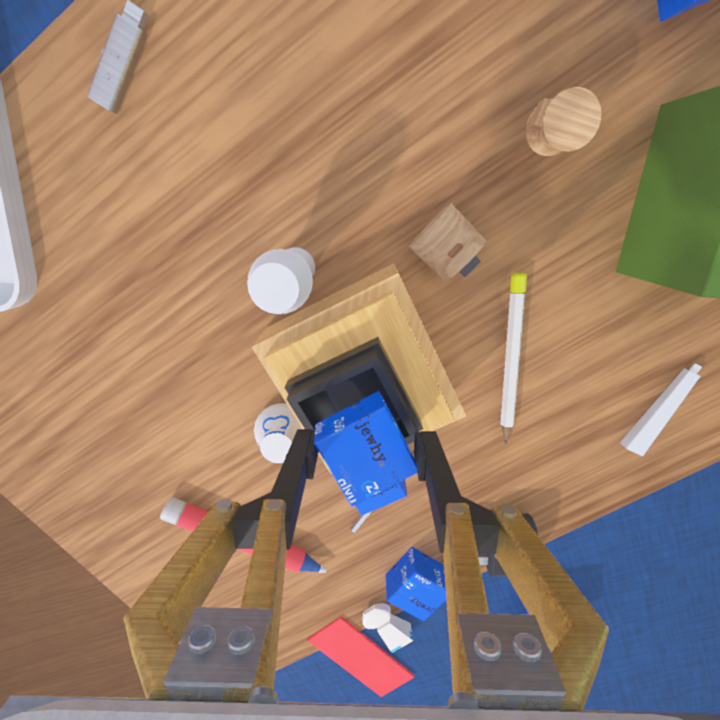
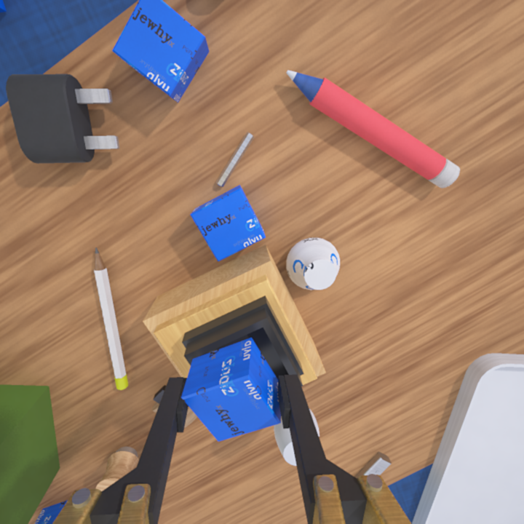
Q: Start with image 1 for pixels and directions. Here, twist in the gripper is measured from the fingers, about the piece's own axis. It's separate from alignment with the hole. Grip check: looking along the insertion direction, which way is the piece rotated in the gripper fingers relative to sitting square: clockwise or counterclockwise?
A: Counterclockwise

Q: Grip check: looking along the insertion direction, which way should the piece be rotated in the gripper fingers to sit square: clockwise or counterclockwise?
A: Clockwise

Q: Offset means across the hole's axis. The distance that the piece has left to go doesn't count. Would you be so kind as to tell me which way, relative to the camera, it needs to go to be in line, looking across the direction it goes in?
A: Toward the camera

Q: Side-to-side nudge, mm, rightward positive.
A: -4.3 mm

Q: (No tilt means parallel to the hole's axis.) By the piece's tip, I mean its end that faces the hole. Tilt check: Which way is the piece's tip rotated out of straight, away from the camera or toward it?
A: The tip is rotated 9° away from the camera.

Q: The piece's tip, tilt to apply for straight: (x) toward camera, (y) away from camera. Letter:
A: x

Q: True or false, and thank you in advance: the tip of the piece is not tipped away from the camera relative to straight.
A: False

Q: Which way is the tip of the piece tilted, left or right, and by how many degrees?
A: Left, 5 degrees
